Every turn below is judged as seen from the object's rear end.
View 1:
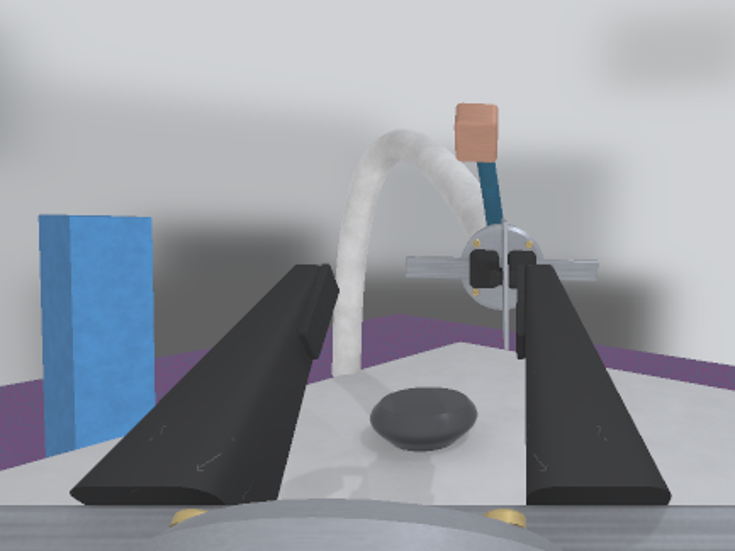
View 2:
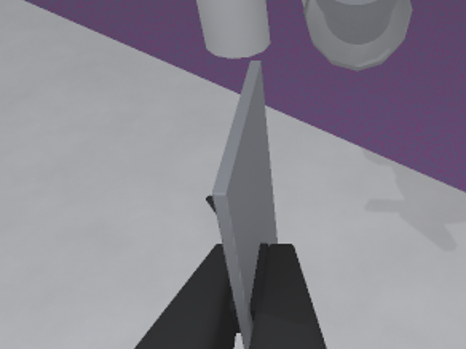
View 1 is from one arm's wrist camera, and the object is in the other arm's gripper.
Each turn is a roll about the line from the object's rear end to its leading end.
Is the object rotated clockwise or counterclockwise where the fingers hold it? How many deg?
Clockwise, 2.0°
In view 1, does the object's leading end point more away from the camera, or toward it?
Toward
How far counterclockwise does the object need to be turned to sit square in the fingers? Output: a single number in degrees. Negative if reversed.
2.0
